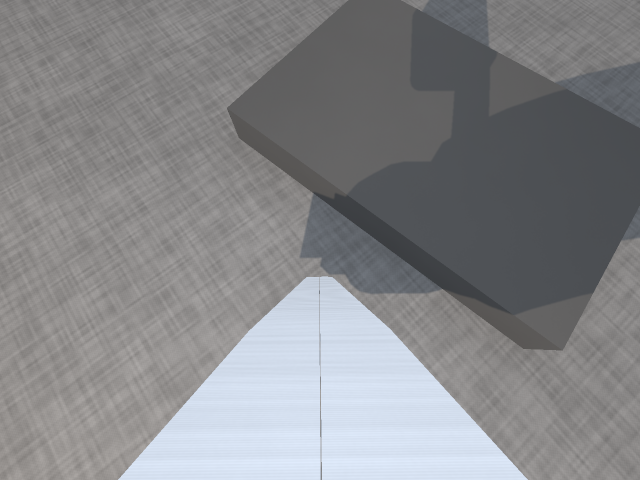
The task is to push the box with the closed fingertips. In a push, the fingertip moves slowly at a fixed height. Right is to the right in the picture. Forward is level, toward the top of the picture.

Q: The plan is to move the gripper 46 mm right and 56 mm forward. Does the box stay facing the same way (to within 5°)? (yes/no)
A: yes
